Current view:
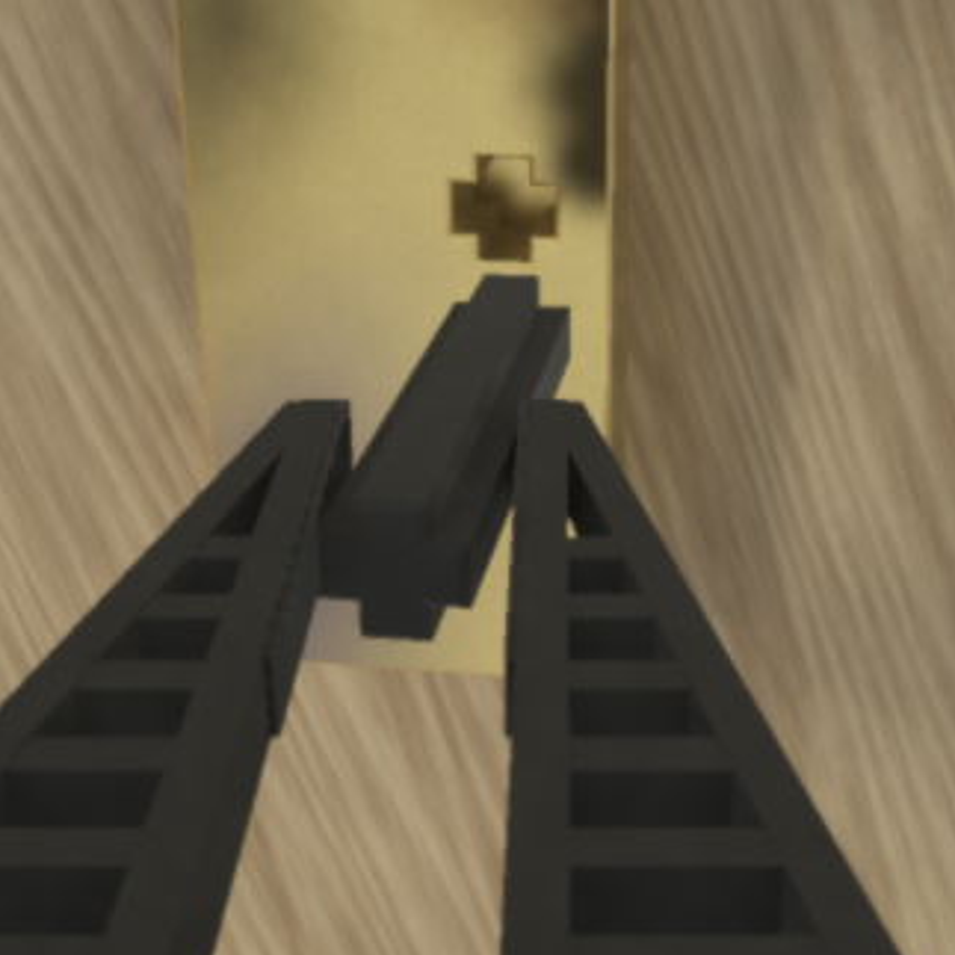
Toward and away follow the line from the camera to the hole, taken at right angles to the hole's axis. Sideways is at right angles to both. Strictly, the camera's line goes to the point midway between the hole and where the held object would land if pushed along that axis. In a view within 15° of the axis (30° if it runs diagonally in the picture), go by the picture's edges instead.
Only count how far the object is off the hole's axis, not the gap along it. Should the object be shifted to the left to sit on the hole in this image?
Yes

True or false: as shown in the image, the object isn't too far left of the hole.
True

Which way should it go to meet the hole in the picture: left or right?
Left
